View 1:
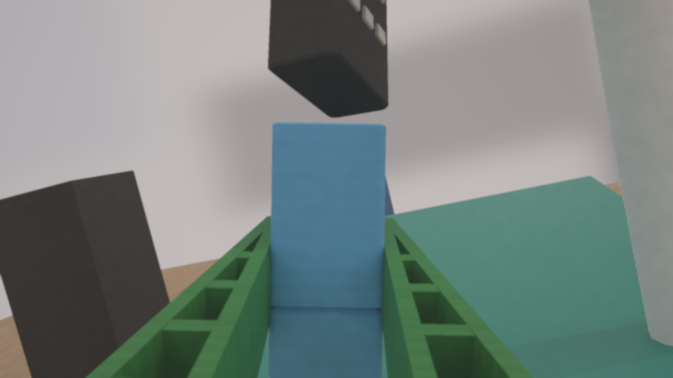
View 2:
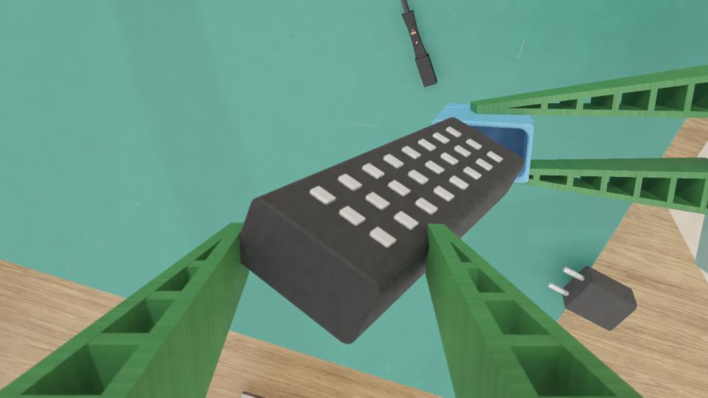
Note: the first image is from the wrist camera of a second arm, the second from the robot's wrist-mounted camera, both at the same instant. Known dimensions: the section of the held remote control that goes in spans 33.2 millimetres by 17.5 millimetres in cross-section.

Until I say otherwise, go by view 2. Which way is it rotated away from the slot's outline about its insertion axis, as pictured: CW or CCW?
CW

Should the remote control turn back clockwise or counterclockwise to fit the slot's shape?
counterclockwise

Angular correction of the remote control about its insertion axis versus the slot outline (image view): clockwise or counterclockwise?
counterclockwise

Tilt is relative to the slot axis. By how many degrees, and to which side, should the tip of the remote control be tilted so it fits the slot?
14° to the left

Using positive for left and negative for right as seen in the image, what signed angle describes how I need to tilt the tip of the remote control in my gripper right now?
14°

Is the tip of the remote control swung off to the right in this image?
Yes.

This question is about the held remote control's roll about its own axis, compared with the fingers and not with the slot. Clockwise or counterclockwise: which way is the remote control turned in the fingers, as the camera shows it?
clockwise

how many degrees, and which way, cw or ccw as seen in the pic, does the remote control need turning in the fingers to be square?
24° ccw

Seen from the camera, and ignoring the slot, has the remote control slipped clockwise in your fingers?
Yes
